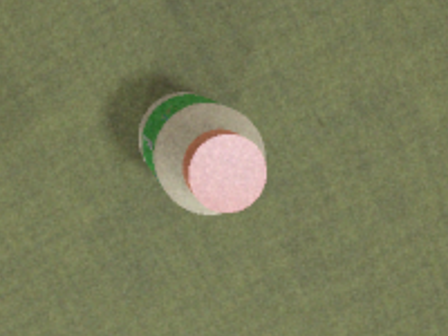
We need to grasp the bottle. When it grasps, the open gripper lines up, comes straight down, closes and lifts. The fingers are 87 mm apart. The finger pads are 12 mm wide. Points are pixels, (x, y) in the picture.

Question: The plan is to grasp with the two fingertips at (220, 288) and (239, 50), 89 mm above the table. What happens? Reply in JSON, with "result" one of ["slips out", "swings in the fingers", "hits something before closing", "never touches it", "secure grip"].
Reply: {"result": "secure grip"}
